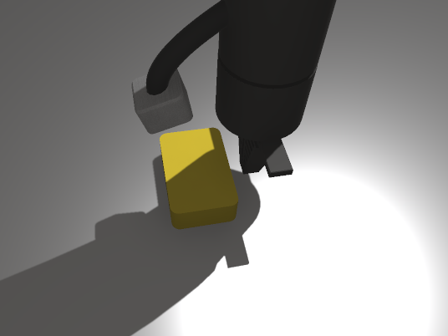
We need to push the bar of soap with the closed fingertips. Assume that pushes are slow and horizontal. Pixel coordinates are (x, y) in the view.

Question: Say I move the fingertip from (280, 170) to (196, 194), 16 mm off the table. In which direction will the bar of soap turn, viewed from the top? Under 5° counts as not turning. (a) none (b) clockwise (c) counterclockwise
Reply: b
